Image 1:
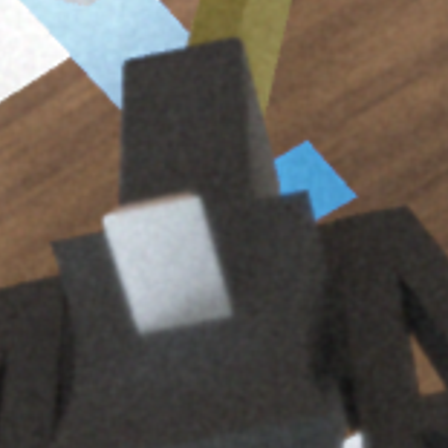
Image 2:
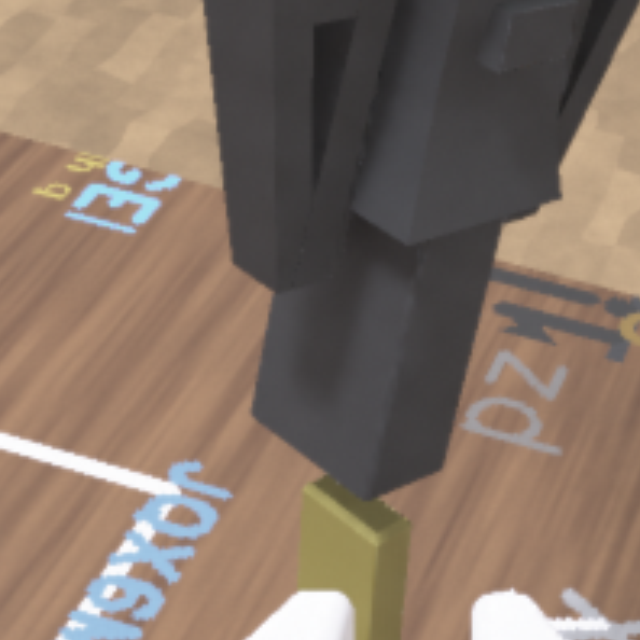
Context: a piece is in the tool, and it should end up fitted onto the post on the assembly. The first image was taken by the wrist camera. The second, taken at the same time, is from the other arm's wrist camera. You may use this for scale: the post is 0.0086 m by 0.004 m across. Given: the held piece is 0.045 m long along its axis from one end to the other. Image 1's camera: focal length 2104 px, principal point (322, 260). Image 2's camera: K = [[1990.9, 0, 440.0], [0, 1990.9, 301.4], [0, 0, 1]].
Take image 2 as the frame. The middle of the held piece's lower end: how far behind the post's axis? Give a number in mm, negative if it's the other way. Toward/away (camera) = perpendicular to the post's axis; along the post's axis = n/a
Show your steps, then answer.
Image 2: leading end at (345, 443), post at (357, 500)
Image 1: leading end at (202, 124), post at (219, 105)
Let g be the gap along the axis, d the offset away from image 2's camera, and s the offset to the right in image 2
s ≈ -1.2 mm
In image 2 it looks 4.2 mm out along the axis: 0.74 g + 0.67 d = 4.2
In image 1 it looks 1.6 mm out along the axis: 0.56 g - 0.78 d + 0.29 s = 1.6
Solving: g = 4.8 mm, d = 1.0 mm
=> 1.0
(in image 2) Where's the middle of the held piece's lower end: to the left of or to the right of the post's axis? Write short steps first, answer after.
Leading end at (345, 443), post at (357, 500)
Gap along the axis ≈ 4.8 mm
Pushed straight on, it lands at (342, 490)
Its miss has a component of 15.6 px to the left
Scale that way ≈ 12.88 px/mm
Offset = 15.6 / 12.88 = 1.2 mm
=> left
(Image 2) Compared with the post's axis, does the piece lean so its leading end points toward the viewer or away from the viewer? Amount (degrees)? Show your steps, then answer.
If it were straight, the piece would be seen about 49° from end-on
It's seen about 57° from end-on
Its back end leans 57 - 49 = 8° away from the viewer, so its leading end points toward the viewer
=> toward, 8 deg
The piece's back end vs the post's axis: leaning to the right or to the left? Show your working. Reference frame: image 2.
Leading end at (345, 443)
30 mm back along its center line: (422, 87)
If it were straight, that would be at (369, 105)
The difference has a component of 52.6 px to the right
At about 14.62 px/mm, that's 52.6 / 14.62 = 3.6 mm
Its back end leans asin(3.6 / 30) = 7° that way, so its leading end points to the left
=> right
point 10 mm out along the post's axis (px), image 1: (198, 182)
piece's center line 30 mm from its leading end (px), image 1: (211, 384)
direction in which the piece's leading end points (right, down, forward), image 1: [-0.06, -0.58, 0.81]
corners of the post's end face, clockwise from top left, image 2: (307, 483), (338, 465), (408, 517), (376, 536)
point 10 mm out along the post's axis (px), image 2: (364, 400)
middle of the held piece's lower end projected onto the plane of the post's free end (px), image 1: (212, 88)
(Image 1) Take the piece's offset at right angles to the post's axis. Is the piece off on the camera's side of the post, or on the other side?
the camera's side
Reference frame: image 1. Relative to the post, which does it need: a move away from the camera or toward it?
away
